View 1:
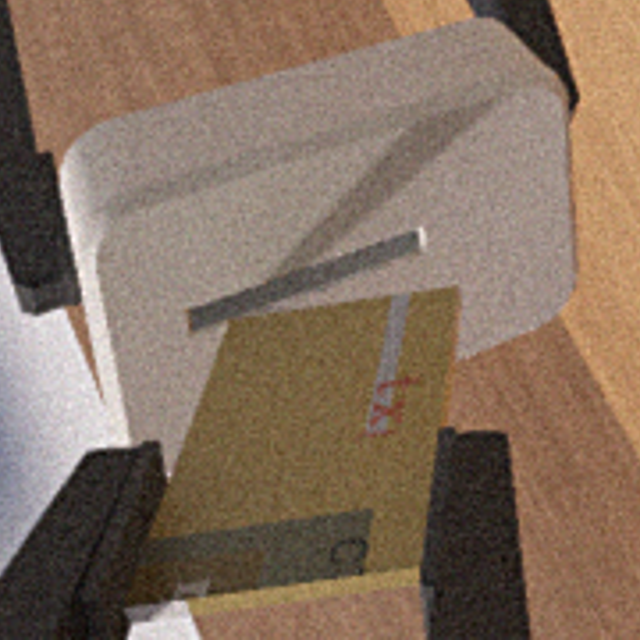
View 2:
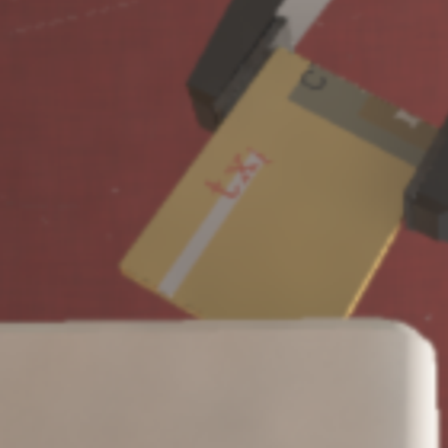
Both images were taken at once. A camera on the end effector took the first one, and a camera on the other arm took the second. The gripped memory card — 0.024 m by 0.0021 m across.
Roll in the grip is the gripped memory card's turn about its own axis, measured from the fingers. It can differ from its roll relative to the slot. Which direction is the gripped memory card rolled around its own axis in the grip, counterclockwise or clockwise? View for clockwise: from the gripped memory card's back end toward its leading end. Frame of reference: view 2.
Counterclockwise

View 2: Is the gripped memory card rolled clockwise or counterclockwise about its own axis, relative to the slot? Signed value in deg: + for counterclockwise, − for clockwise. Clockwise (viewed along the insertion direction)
+7

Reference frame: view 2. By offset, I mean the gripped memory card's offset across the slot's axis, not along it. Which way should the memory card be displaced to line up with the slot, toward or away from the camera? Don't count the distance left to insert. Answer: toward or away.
toward

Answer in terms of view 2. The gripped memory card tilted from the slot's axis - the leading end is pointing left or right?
Left
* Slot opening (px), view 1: (311, 279)
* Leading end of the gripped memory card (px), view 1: (346, 309)
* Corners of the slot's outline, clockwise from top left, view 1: (189, 311), (420, 229), (422, 251), (193, 334)
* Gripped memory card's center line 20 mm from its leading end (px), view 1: (306, 469)
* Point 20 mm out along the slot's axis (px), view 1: (372, 405)
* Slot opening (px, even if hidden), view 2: (224, 376)
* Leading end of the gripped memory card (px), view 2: (212, 324)
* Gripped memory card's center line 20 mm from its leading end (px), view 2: (311, 171)
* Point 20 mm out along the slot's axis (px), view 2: (246, 196)
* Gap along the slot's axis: 5.6 mm
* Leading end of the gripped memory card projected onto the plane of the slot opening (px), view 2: (205, 379)
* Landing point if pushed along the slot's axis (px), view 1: (330, 277)
